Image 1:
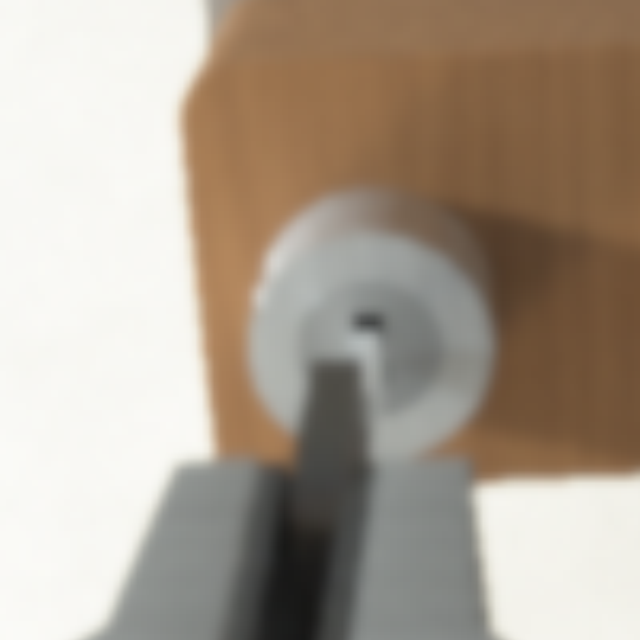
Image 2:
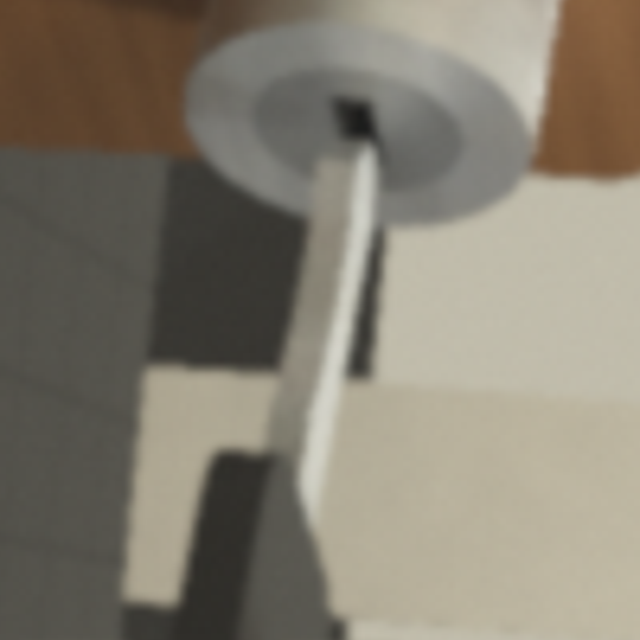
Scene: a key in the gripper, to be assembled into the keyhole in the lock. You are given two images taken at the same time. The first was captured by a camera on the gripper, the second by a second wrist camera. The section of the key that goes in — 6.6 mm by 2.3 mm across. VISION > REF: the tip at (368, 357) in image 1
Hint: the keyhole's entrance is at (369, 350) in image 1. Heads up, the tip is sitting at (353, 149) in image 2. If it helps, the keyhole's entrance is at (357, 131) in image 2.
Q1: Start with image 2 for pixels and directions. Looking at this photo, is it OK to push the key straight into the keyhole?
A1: Yes. It's lined up and straight, so push it straight in.
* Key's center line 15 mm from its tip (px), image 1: (358, 429)
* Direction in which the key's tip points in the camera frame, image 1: [-0.10, -0.47, 0.88]
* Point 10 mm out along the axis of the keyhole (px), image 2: (328, 273)
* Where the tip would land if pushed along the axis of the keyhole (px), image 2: (357, 130)
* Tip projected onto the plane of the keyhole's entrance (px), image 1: (369, 351)
